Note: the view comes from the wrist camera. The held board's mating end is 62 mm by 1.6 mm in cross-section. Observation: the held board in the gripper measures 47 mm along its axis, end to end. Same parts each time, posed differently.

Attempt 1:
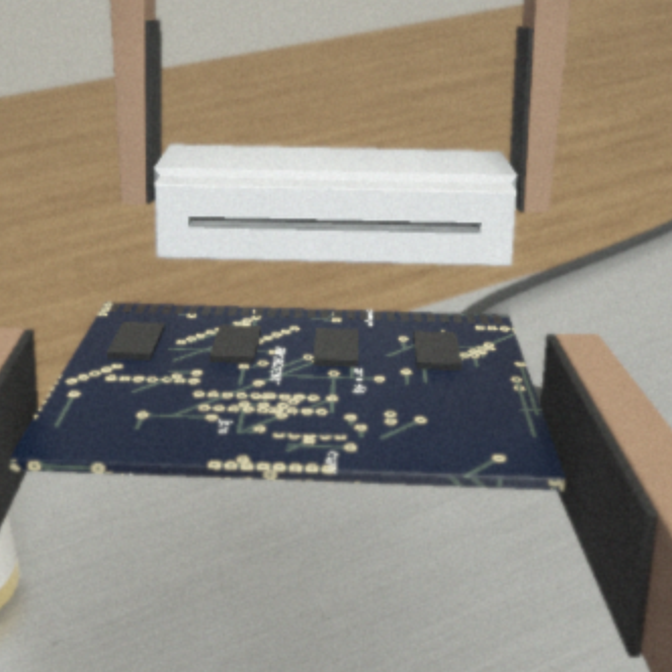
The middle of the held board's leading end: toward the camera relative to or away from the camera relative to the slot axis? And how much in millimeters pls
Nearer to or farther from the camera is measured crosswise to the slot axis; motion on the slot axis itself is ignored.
Toward, 5.6 mm
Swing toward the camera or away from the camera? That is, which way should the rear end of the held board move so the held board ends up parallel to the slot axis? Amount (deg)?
Toward, 1 degree
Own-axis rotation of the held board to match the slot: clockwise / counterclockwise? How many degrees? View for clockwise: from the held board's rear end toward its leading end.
0 degrees
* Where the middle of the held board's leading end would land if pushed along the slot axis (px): (313, 199)
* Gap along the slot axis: 66.6 mm

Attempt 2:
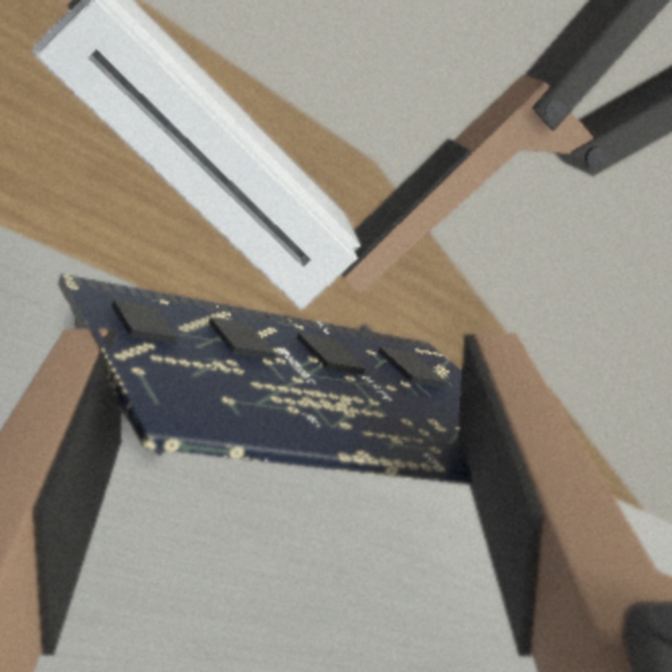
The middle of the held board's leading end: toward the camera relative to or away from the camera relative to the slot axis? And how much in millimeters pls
Away, 7.8 mm
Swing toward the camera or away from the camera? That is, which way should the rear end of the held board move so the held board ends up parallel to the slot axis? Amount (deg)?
Toward, 3 degrees
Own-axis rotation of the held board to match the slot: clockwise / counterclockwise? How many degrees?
Clockwise, 27 degrees
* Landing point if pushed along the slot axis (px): (237, 195)
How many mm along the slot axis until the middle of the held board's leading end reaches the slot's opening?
Hard to tell when looking along the axis: roughly 48 to 72 mm. A side view would help.

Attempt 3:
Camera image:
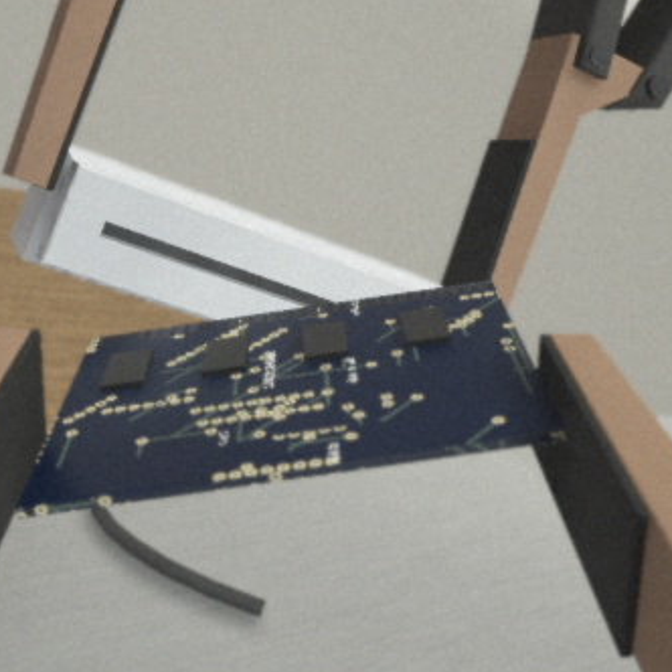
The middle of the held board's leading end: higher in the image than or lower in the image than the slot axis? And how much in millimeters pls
Lower, 0.1 mm
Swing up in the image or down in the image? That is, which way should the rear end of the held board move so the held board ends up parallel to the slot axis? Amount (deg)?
Up, 8 degrees
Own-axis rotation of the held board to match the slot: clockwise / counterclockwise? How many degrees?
Clockwise, 33 degrees
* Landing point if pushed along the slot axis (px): (261, 292)
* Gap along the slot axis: 15.5 mm

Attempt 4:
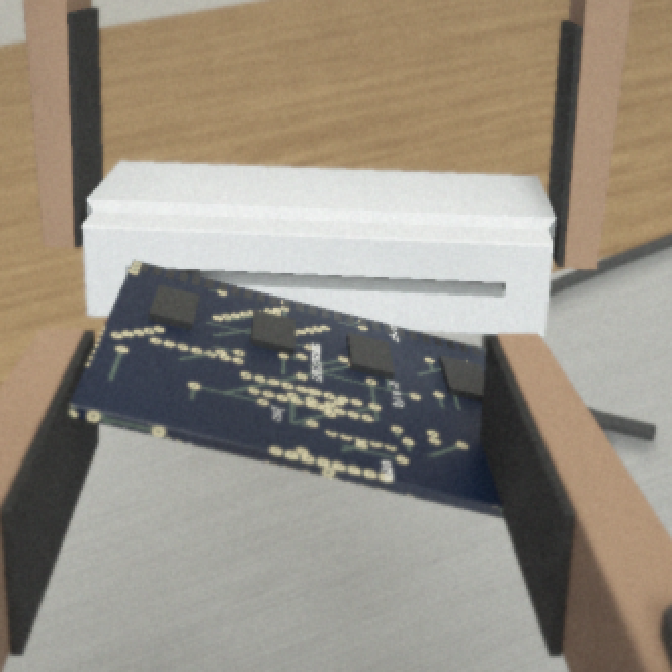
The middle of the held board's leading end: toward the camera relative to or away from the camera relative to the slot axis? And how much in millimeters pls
Toward, 0.6 mm
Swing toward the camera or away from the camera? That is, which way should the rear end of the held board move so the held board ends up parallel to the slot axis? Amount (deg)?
Away, 3 degrees
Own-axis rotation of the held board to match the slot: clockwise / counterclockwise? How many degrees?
Counterclockwise, 14 degrees
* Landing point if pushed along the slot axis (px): (334, 281)
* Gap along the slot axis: 12.7 mm

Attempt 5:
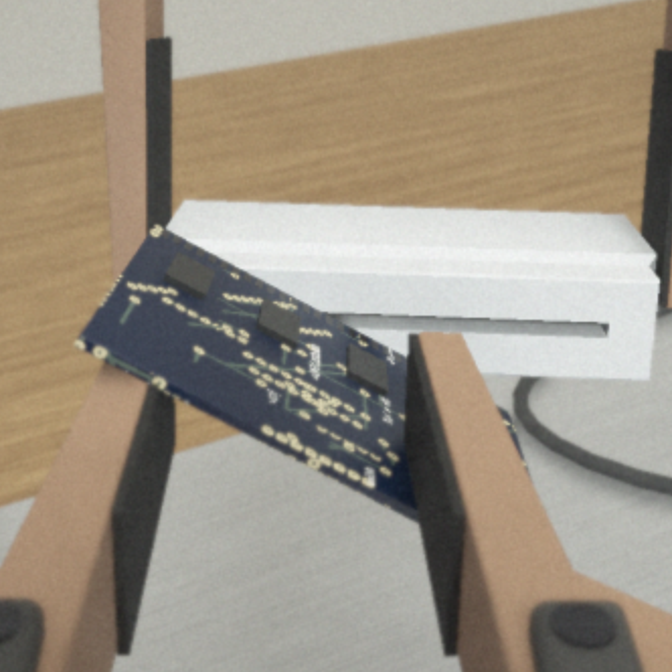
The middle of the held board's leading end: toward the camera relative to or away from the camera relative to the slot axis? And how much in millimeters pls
Toward, 0.6 mm
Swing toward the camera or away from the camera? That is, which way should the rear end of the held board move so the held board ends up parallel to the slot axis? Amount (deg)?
Away, 1 degree
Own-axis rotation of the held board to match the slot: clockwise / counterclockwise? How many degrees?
Counterclockwise, 28 degrees
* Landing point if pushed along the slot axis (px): (333, 317)
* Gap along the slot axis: 2.3 mm
